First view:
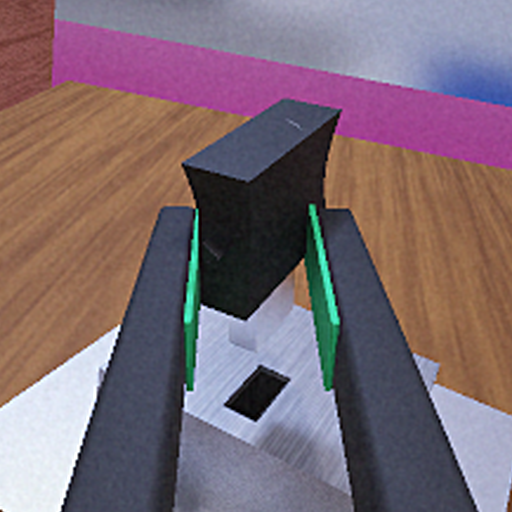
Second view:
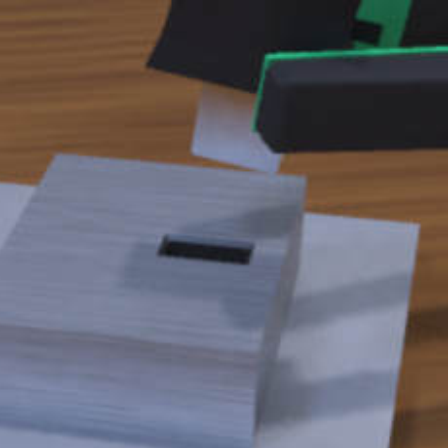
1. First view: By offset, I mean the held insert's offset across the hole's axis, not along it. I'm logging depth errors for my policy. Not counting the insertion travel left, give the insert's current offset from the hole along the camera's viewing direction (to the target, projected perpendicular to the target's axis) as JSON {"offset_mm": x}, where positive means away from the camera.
{"offset_mm": -5.1}
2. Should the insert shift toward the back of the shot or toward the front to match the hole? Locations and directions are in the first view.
Toward the back
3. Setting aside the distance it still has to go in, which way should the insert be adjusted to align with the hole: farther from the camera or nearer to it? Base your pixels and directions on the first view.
Farther
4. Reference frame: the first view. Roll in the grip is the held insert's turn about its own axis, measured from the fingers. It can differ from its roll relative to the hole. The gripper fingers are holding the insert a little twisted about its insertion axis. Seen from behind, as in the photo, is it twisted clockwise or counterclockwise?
Clockwise
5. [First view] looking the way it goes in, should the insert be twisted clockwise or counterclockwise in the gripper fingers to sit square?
counterclockwise
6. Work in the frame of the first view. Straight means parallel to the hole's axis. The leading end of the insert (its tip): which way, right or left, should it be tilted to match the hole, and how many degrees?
Left, 7°
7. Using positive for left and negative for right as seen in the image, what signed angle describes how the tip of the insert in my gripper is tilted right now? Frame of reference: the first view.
-7°
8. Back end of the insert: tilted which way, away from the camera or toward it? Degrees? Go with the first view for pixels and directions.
Toward the camera, 7°
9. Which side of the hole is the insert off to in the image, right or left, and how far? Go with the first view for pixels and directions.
Left, 2.0 mm
